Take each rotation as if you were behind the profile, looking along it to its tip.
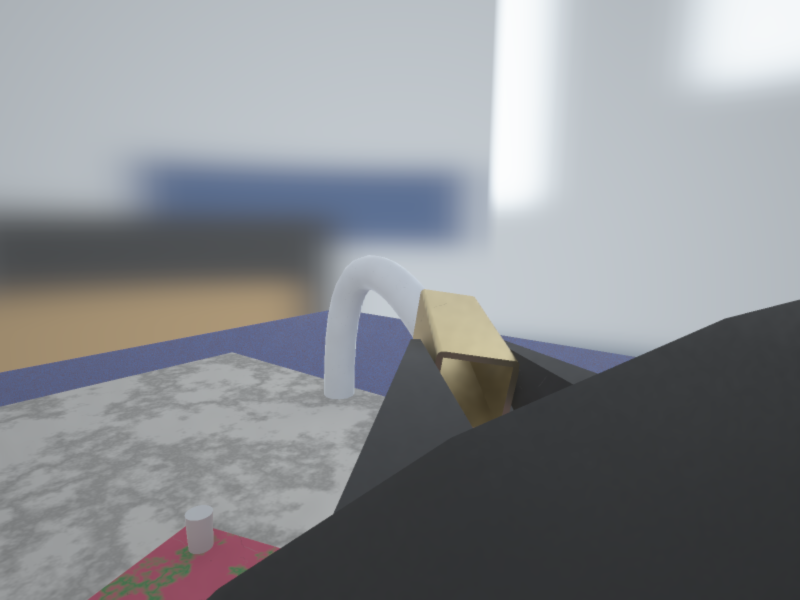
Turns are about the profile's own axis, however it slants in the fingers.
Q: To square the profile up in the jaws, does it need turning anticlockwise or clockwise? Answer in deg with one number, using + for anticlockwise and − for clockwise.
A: 8.0
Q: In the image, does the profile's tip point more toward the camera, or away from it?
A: Away
